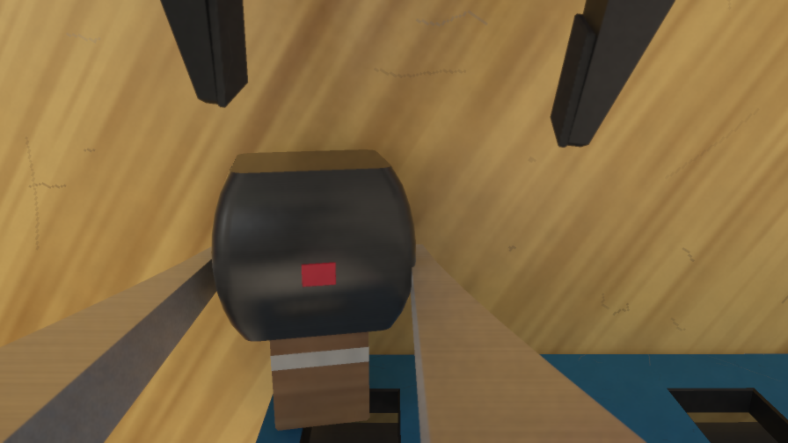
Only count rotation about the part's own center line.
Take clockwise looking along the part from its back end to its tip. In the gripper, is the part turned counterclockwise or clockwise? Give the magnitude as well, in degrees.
Counterclockwise, 11°
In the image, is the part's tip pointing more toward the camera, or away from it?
Away
